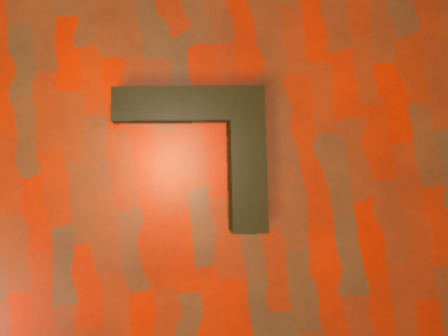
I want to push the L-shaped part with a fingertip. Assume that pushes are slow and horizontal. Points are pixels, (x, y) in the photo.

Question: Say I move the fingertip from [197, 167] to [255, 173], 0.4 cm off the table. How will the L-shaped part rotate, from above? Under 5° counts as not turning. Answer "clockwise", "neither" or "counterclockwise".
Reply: counterclockwise
